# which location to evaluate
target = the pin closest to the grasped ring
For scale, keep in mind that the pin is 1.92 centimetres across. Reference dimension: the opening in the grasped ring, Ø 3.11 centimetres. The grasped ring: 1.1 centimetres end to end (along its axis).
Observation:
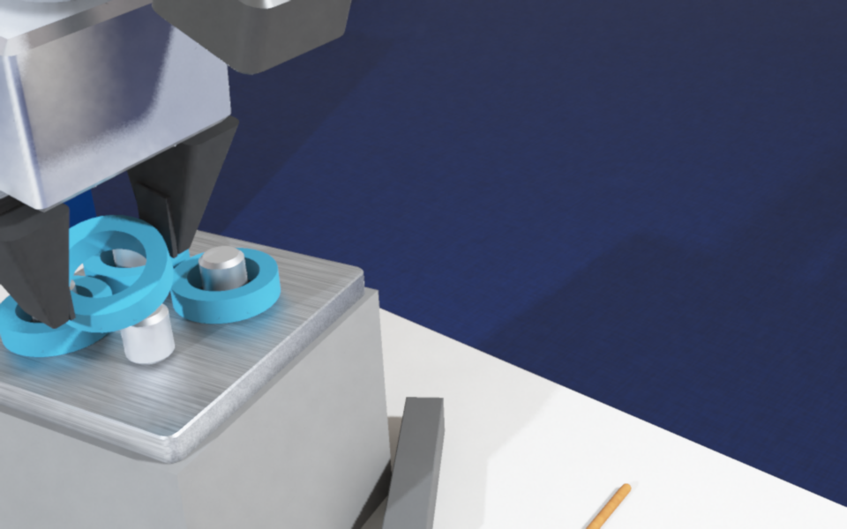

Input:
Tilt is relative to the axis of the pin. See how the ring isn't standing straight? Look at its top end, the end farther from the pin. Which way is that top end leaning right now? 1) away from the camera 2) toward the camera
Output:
2

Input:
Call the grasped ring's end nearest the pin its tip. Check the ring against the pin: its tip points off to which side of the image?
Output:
Right

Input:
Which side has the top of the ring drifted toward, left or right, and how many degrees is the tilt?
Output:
Left, 6°

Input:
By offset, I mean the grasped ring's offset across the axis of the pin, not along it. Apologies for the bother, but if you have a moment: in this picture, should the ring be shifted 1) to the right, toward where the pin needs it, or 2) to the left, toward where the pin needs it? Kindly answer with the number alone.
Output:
1

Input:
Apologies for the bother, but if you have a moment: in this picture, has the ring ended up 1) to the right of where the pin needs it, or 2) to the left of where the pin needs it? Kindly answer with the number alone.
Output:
2

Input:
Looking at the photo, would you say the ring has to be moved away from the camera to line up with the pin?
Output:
Yes

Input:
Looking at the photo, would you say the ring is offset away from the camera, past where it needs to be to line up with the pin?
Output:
No

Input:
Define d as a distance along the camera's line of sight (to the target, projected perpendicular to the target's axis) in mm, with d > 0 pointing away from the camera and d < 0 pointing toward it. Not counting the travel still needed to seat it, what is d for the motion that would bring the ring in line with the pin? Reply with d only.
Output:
4.4
